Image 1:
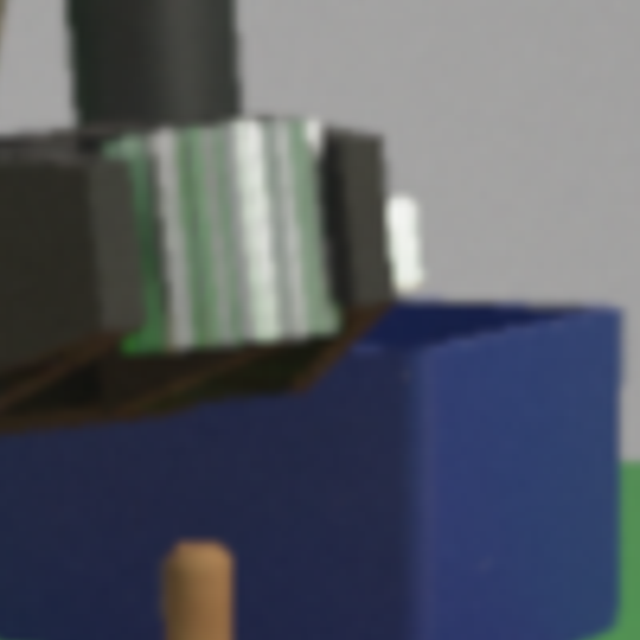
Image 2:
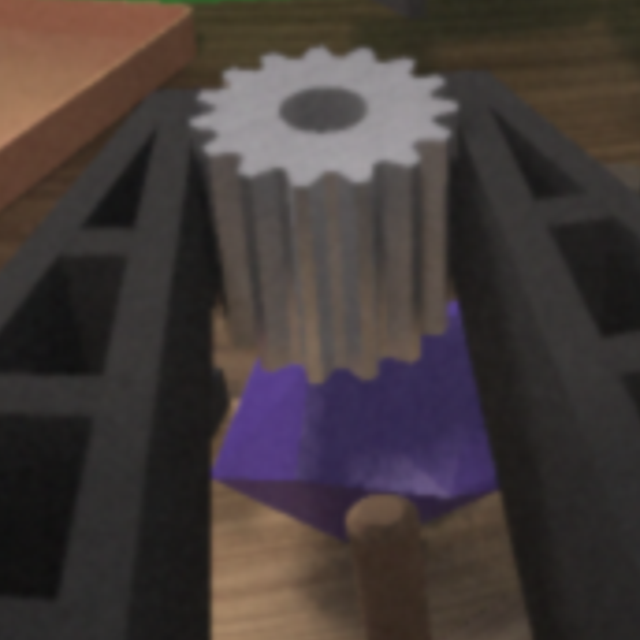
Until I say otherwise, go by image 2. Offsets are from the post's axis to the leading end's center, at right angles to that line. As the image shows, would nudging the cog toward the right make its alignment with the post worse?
No
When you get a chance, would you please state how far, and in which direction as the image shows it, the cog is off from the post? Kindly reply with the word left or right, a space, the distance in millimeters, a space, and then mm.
left 2 mm
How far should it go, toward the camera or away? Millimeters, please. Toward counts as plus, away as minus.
+6 mm
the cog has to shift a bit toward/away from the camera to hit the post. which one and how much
toward, 6 mm
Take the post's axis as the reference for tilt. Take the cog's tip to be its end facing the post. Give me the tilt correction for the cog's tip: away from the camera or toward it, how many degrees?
Toward the camera, 7°
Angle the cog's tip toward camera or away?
toward
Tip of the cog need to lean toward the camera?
Yes
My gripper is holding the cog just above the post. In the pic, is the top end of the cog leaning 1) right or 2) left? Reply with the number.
1
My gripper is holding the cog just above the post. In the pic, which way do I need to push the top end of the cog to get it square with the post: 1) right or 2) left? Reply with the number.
2
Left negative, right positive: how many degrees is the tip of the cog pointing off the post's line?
-3°
